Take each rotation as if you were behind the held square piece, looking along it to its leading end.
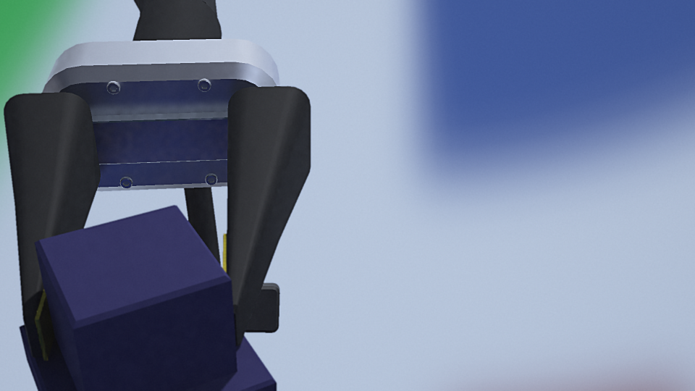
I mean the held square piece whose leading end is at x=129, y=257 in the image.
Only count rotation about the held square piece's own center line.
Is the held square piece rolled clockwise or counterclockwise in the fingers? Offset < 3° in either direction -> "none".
Clockwise
